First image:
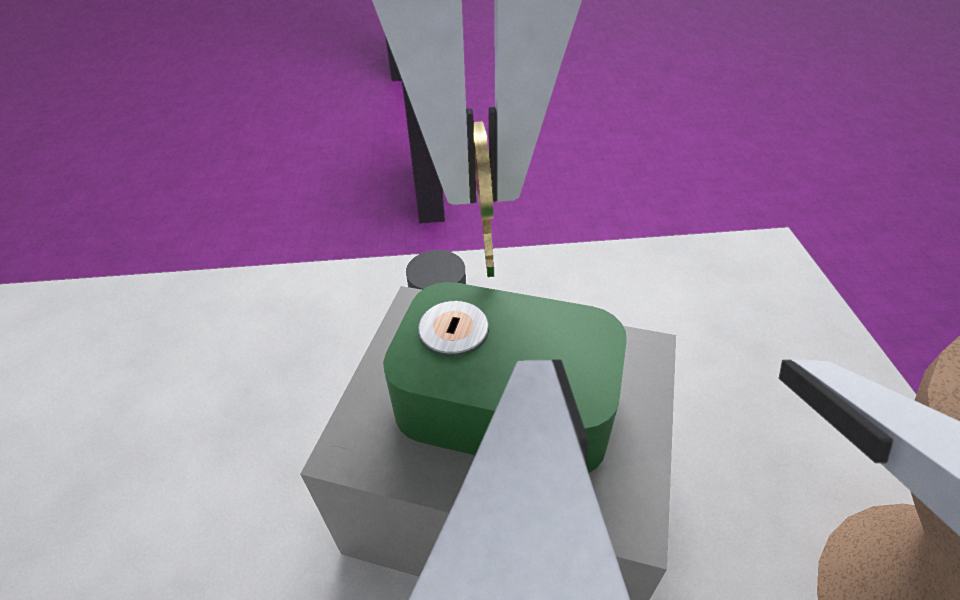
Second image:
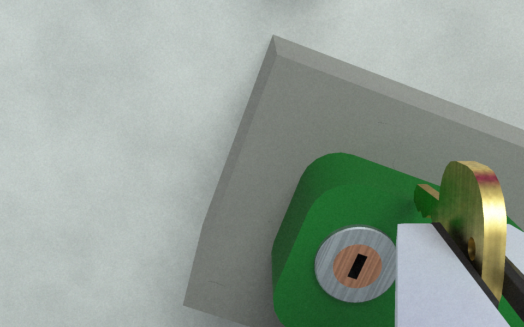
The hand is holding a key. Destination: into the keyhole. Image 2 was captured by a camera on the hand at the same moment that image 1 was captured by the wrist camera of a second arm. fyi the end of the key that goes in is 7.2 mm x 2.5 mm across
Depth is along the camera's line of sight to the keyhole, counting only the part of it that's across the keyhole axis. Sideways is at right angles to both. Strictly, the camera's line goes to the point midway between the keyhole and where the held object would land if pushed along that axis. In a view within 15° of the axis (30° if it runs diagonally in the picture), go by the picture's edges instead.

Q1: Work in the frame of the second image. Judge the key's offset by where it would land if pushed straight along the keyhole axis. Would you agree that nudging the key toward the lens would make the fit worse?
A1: Yes
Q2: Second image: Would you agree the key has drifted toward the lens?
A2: Yes
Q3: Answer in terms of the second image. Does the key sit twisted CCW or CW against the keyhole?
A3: It sits twisted 20.4° CCW.
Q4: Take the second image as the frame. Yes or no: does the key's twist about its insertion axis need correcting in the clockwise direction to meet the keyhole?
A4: Yes
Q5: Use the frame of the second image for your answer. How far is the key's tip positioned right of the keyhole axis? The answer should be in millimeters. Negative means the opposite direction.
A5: 22.4
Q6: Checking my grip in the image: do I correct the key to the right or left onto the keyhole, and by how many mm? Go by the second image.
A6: Left, 22.4 mm
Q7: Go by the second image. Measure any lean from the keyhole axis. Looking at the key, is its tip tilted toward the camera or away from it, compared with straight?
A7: away
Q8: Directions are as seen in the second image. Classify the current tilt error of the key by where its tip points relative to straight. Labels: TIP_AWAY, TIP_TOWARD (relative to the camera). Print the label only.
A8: TIP_AWAY
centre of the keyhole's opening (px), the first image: (453, 325)
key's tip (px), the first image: (490, 275)
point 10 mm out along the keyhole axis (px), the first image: (451, 303)
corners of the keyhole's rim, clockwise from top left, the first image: (452, 316), (460, 318), (454, 334), (445, 332)
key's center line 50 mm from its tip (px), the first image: (478, 134)
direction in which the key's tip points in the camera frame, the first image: [0.08, 0.81, 0.57]
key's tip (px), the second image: (418, 196)
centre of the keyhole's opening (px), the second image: (357, 266)
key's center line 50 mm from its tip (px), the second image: (489, 254)
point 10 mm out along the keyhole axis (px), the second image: (363, 285)
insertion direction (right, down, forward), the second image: [0.00, -0.31, 0.95]
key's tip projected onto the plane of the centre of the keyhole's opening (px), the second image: (417, 194)
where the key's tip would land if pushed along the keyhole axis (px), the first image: (490, 278)
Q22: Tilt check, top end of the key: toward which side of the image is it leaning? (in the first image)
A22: Left
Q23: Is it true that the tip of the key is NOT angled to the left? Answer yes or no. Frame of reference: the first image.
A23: yes
